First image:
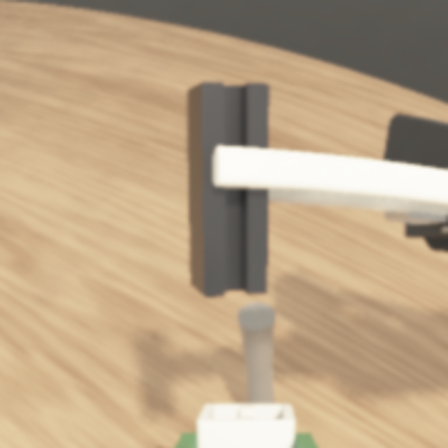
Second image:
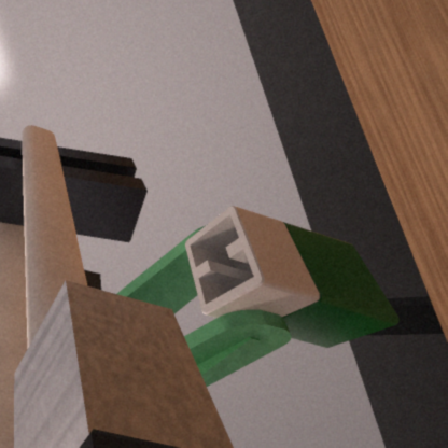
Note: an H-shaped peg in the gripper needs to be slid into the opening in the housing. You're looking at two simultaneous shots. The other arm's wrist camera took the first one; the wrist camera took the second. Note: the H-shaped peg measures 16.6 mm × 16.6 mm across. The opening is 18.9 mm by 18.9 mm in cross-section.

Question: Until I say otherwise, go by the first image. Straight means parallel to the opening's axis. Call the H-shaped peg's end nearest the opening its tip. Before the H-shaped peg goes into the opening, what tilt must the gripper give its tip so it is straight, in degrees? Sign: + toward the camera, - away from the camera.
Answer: +12°
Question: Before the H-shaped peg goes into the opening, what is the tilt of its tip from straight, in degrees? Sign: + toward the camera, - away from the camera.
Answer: -12°
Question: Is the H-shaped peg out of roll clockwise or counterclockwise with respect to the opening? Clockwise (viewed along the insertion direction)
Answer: Counterclockwise
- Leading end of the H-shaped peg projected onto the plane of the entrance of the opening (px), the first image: (228, 406)
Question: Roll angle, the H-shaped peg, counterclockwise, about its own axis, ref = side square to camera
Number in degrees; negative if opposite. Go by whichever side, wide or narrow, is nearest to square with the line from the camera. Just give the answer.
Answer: +15
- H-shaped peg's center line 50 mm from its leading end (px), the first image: (226, 99)
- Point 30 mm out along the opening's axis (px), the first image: (247, 295)
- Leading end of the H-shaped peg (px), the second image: (132, 198)
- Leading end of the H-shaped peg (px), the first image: (227, 289)
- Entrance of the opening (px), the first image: (247, 412)
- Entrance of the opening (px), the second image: (218, 259)
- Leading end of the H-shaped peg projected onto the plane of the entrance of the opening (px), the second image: (230, 229)
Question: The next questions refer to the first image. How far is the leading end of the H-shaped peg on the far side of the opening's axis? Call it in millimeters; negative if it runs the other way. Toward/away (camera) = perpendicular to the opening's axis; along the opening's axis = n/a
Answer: +7.9
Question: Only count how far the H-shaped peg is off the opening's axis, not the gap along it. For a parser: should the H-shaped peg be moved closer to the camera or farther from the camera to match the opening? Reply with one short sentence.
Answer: It should be moved closer to the camera.
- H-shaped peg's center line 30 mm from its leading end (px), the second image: (24, 181)
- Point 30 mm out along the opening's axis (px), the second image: (124, 230)
